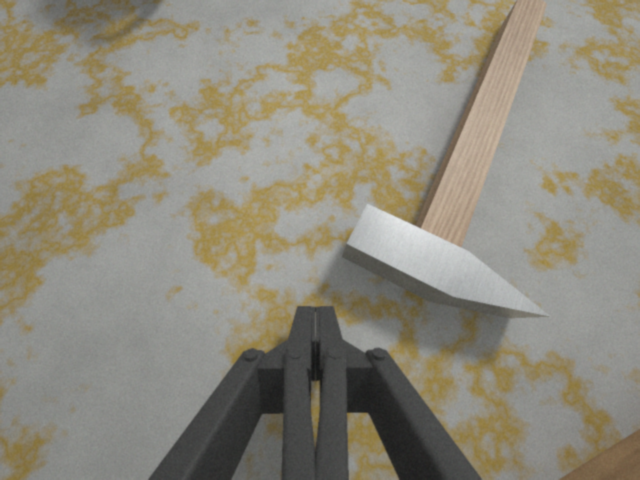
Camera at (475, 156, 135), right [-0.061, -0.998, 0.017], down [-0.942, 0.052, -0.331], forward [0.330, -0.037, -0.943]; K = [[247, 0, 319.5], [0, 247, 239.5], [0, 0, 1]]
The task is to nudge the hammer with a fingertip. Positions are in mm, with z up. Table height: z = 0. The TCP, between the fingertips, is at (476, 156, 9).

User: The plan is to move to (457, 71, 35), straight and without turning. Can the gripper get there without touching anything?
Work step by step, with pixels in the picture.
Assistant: Path of the gripper's tip: (315, 324) to (545, 363)
Height above the table: 9 mm to 35 mm
Nothing is in the way.
Answer: Yes

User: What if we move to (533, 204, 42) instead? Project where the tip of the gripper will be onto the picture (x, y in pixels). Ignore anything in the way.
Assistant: (195, 188)

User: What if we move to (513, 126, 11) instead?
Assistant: (367, 245)

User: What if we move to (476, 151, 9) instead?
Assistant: (323, 323)
